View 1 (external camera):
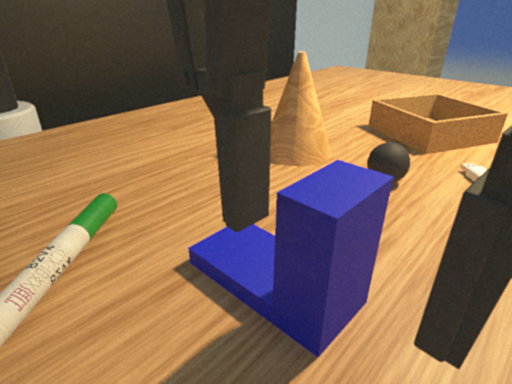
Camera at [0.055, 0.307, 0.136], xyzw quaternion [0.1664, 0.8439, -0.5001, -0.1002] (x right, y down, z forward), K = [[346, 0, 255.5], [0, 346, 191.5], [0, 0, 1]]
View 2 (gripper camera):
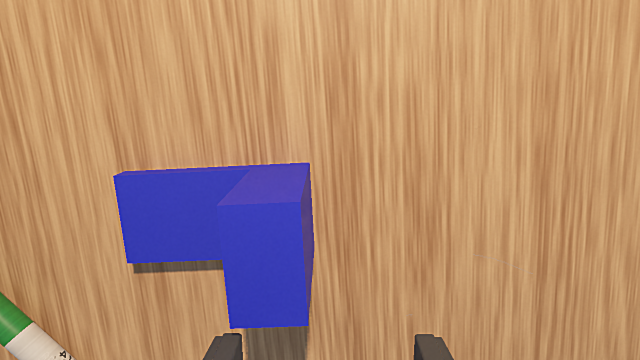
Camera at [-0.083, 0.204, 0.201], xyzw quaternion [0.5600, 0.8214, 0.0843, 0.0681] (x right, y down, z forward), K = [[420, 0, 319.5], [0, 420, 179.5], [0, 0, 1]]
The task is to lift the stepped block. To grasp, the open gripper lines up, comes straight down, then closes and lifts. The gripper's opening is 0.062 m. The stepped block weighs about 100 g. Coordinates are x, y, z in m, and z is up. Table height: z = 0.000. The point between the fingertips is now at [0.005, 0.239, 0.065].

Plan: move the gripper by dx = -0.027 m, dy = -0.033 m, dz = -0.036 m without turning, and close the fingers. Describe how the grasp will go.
It's held firmly, and lifts cleanly.

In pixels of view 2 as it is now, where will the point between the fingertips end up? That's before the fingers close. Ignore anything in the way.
[280, 225]
